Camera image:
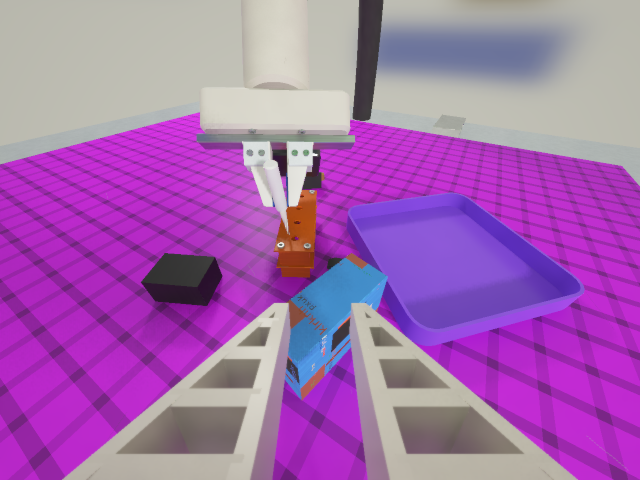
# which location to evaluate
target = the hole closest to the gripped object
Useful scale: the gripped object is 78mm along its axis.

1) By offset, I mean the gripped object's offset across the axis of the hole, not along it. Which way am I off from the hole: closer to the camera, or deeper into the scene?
Deeper into the scene.
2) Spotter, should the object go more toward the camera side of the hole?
Yes
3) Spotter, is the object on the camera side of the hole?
No
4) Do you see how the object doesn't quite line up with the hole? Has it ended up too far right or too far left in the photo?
It's ended up too far left.
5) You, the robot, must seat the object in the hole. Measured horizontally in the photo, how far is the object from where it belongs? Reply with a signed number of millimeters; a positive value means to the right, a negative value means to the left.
-4.9 mm
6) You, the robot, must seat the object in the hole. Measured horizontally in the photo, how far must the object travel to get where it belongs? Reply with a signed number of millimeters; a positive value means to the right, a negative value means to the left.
+4.9 mm
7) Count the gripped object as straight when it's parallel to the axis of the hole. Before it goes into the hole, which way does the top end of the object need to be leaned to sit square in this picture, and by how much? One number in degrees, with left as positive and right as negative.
-5.2°
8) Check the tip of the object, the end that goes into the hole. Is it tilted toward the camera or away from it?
Away from it
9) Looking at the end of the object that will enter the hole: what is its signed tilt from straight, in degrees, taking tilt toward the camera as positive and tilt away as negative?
-15.0°
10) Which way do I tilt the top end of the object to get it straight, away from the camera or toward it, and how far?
Away from the camera, 15.0 degrees
